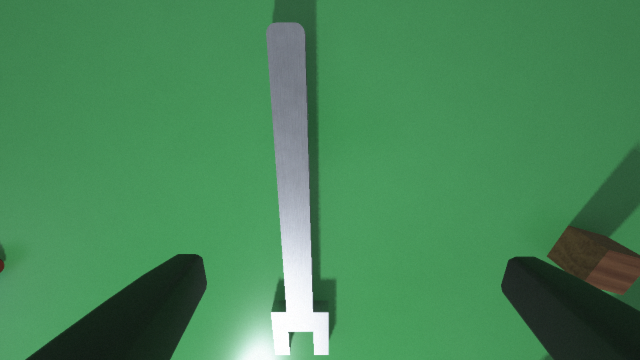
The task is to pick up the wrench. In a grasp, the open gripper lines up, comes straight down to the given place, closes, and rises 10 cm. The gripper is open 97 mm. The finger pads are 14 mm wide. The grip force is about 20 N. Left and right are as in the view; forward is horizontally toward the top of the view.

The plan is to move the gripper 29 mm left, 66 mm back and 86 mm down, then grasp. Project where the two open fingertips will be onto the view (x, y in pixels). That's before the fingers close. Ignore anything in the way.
[227, 265] and [364, 266]

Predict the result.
It's held firmly, and lifts cleanly.

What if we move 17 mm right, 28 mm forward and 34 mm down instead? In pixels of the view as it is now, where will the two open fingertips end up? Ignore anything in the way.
[270, 159] and [511, 160]
